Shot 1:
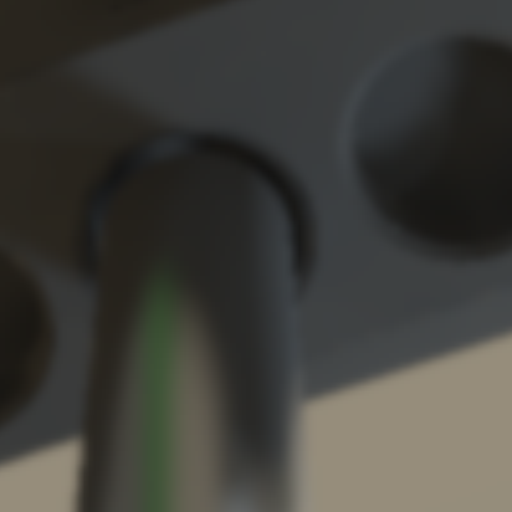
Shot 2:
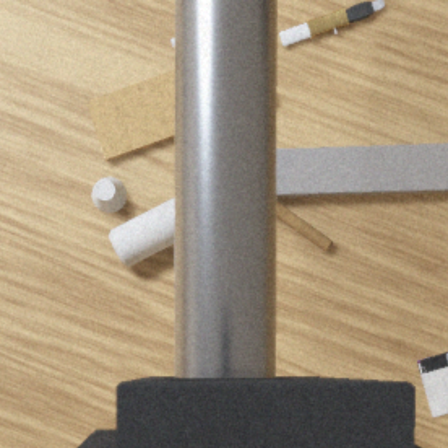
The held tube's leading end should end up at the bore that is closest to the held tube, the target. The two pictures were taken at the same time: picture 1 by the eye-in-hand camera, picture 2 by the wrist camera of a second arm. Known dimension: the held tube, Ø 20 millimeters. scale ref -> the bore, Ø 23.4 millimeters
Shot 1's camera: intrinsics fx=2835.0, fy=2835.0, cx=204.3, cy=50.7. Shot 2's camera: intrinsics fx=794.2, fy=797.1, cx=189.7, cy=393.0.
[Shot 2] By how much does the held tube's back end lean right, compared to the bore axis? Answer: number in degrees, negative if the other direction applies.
0
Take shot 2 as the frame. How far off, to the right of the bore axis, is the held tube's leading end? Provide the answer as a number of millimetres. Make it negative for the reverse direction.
0.0
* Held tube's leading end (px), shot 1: [195, 241]
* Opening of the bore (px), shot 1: [195, 241]
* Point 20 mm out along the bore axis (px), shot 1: [194, 312]
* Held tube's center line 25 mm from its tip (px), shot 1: [194, 331]
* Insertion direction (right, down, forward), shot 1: [0.00, -0.29, 0.96]
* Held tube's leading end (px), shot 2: [225, 377]
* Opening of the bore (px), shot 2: [225, 378]
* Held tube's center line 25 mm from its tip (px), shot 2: [225, 249]
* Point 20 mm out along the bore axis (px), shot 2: [225, 276]
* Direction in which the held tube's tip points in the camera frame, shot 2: [0.00, 1.00, 0.03]
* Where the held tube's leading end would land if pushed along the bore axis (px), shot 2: [225, 378]
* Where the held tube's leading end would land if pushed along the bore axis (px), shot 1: [195, 241]
